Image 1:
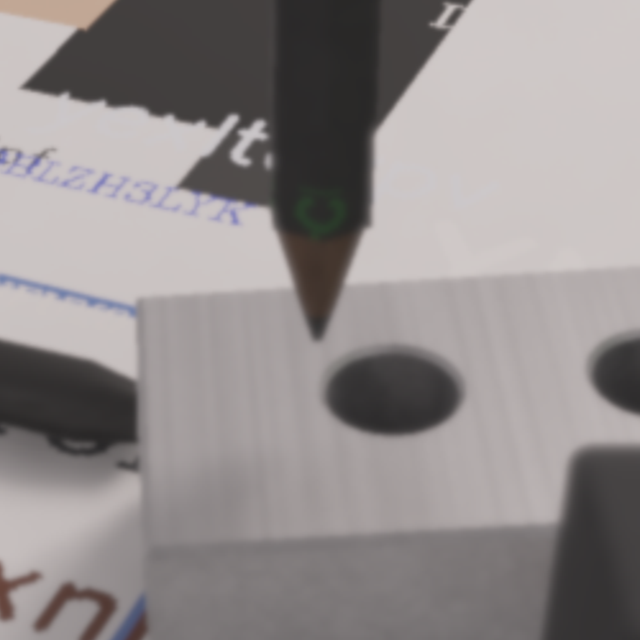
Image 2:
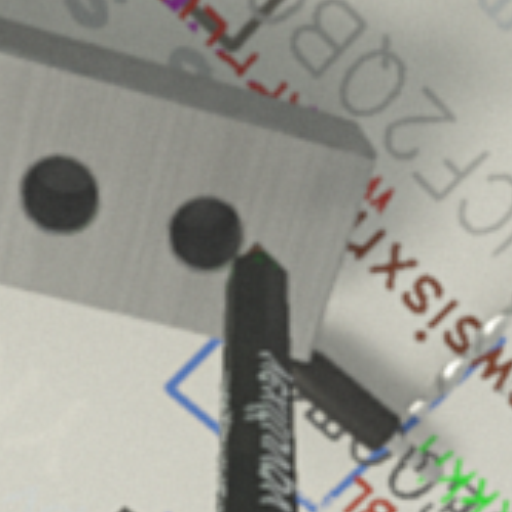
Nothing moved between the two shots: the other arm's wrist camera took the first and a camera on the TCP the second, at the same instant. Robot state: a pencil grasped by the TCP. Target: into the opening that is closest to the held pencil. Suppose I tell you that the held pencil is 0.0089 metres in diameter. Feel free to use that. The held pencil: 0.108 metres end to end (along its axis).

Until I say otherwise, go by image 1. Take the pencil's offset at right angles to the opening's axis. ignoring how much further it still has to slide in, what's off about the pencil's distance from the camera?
it's too close

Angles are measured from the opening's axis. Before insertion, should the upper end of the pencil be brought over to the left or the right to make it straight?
left

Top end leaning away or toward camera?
away

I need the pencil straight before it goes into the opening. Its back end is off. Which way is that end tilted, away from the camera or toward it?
Away from the camera.

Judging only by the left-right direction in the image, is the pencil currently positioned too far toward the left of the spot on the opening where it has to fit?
Yes

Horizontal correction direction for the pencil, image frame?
right
